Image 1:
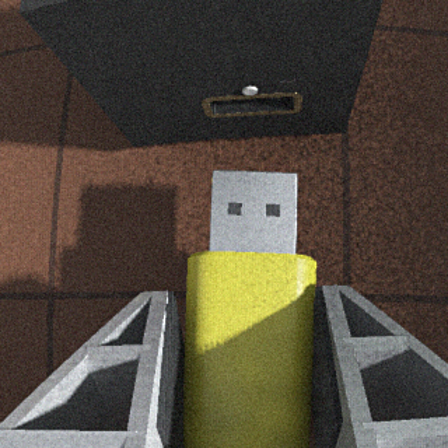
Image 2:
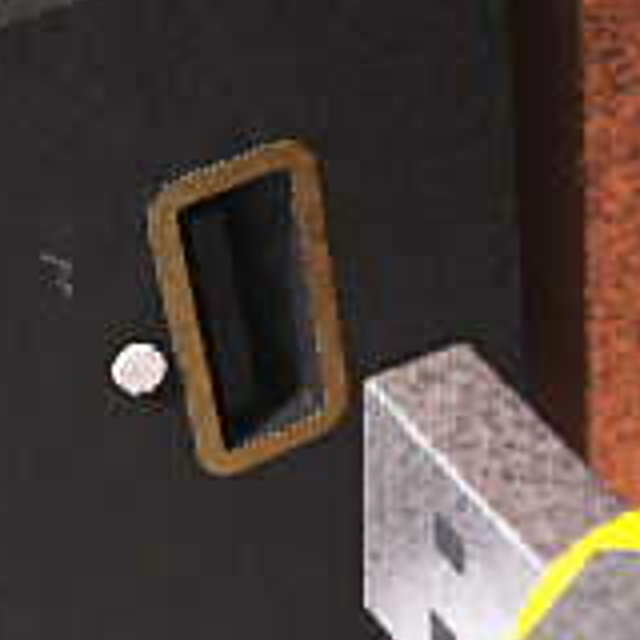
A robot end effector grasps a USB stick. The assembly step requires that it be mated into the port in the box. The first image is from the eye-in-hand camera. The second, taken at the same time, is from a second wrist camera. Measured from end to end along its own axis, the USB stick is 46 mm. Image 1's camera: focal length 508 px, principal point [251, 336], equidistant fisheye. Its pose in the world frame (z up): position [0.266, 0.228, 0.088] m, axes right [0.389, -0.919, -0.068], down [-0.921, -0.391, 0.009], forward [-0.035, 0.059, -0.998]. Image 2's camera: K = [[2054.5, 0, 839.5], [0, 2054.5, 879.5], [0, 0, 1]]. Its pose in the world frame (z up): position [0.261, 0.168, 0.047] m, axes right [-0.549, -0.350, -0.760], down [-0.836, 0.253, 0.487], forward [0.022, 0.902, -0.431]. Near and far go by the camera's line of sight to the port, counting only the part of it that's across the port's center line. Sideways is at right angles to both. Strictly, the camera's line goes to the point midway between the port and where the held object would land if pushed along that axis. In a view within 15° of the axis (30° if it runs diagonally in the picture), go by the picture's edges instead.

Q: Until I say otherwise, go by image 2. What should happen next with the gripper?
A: Tilt the USB stick's rear end 4° to the near side, pivoting on its tip. Twist it 4° counterclockwise, as seen from its rear end. Then guide it straight in.

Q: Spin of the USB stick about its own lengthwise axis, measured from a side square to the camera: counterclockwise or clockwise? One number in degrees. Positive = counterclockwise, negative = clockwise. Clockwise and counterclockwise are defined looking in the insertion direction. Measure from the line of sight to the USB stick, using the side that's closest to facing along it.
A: -31

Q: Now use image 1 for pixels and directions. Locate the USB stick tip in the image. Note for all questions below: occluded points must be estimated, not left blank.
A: [255, 175]

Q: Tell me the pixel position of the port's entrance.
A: [252, 105]

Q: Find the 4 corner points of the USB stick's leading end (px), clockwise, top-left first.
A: [212, 169], [298, 172], [295, 181], [214, 178]

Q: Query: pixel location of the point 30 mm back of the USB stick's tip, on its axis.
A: [247, 384]

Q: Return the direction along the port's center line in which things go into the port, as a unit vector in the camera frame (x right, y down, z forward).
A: [-0.03, -1.00, -0.01]

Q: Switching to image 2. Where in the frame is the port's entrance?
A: [254, 316]

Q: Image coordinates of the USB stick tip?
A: [410, 476]

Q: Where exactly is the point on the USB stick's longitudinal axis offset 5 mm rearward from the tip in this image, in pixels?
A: [485, 558]

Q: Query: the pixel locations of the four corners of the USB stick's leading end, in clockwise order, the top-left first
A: [360, 375], [465, 336], [453, 562], [360, 604]

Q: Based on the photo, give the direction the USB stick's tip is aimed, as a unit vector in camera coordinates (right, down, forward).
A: [-0.64, -0.69, 0.34]

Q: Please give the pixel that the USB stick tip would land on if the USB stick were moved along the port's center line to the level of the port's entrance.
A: [254, 317]

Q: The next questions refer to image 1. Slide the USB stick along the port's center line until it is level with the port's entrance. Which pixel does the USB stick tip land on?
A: [252, 105]
